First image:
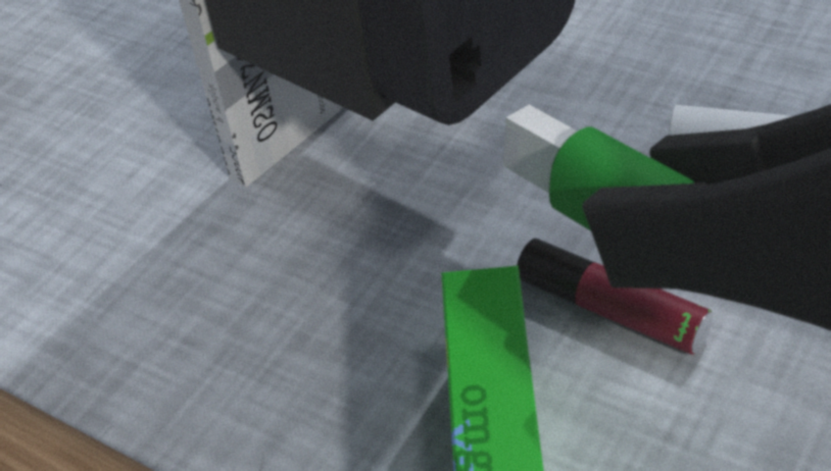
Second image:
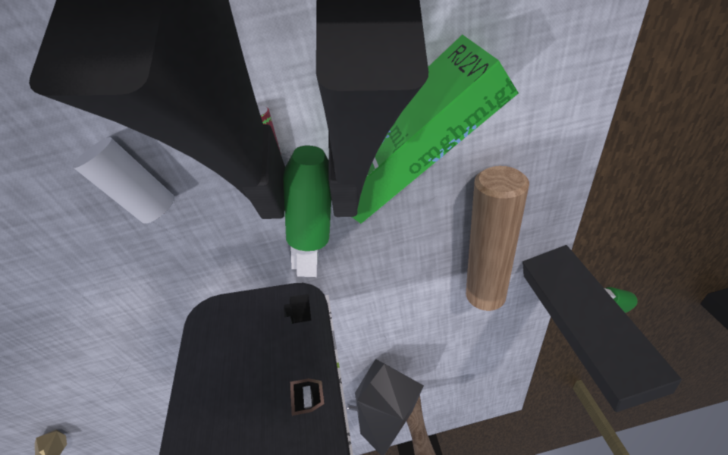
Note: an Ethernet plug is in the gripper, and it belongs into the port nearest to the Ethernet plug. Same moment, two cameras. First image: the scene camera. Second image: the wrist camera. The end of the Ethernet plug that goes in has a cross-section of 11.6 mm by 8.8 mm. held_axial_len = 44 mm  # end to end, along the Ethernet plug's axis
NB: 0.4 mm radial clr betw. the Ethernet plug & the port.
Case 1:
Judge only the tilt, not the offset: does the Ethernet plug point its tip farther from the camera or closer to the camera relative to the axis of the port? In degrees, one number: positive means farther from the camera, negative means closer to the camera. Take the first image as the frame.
4
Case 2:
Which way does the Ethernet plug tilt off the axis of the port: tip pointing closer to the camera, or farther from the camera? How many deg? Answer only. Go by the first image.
farther, 4°
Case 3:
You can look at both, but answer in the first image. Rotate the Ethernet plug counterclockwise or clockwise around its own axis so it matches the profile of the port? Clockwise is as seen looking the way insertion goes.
counterclockwise
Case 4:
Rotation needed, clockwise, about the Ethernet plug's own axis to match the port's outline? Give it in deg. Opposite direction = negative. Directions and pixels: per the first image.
-8
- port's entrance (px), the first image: (462, 70)
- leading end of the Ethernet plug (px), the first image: (515, 135)
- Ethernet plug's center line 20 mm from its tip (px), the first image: (592, 179)
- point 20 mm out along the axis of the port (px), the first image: (543, 104)
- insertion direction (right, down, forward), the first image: [-0.76, -0.40, 0.51]
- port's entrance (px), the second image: (300, 308)
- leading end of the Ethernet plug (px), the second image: (307, 264)
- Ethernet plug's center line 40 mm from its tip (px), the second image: (308, 168)
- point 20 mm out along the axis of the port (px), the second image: (292, 272)
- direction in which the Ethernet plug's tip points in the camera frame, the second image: [-0.10, 0.76, 0.64]
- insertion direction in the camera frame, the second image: [0.01, 0.75, 0.67]
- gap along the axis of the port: 16.7 mm
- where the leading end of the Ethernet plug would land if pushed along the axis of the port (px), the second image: (312, 294)
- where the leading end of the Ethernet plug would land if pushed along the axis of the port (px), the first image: (449, 105)
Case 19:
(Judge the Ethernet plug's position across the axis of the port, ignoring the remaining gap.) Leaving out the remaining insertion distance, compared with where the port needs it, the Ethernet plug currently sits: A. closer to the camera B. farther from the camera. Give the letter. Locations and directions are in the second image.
B
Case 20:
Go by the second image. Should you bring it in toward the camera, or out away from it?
In toward the camera
